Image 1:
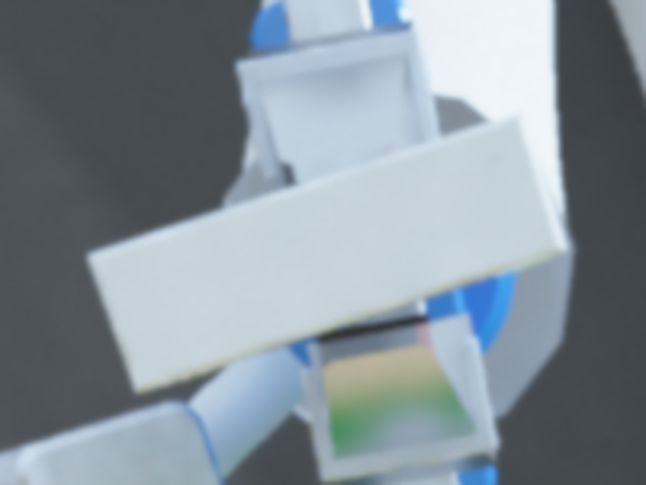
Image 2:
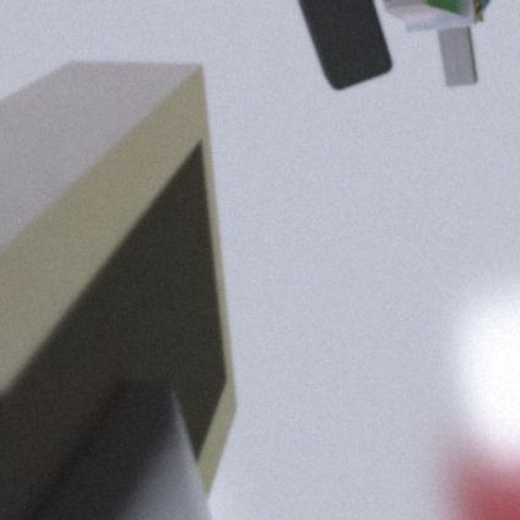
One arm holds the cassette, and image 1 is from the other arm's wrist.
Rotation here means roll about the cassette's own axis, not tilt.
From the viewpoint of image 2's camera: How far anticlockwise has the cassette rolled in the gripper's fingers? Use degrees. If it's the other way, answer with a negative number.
-7.4
